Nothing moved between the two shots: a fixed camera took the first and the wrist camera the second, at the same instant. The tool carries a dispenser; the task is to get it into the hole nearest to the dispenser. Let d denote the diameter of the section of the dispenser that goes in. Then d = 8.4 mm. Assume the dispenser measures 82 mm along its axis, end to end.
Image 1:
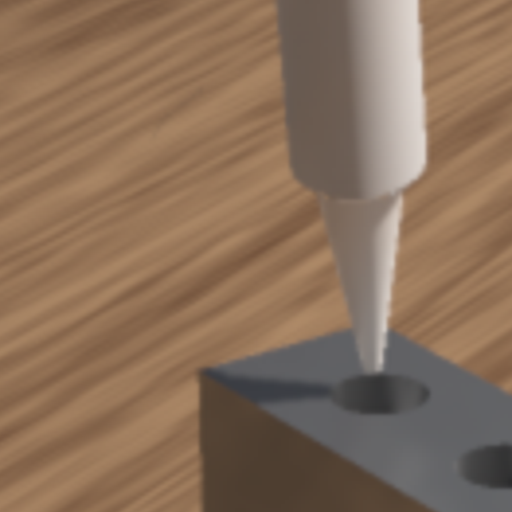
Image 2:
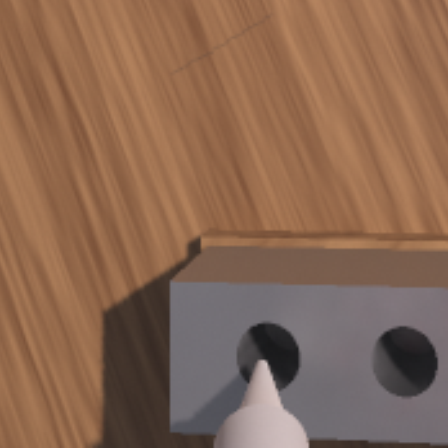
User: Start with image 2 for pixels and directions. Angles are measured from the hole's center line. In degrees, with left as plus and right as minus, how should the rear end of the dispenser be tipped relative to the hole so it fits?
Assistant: +10°
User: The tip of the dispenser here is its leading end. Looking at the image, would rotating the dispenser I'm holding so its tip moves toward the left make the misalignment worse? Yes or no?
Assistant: Yes
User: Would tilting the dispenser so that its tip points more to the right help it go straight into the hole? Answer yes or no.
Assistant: yes
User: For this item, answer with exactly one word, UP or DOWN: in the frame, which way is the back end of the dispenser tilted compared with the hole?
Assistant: DOWN
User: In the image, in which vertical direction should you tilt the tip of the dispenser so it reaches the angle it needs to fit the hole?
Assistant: Down
